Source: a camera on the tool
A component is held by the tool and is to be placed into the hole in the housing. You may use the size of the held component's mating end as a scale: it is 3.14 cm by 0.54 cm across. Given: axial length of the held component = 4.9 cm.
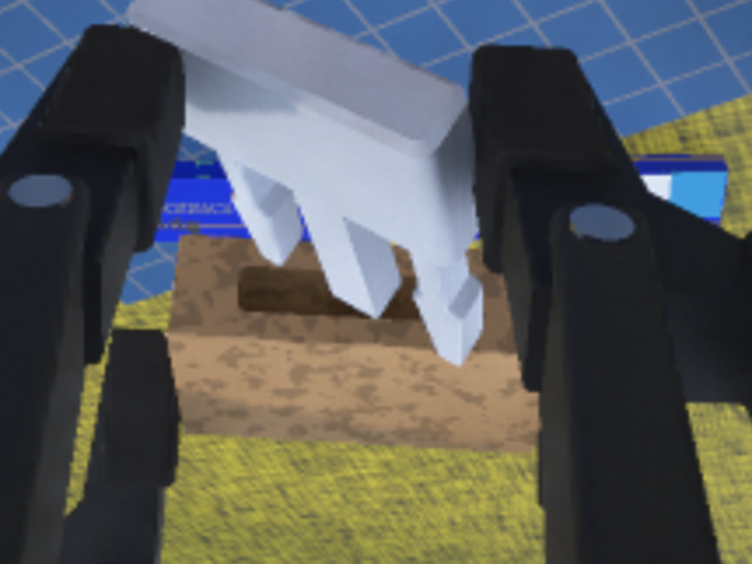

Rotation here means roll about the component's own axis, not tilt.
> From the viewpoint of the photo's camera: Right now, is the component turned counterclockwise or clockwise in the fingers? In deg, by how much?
clockwise, 31 degrees
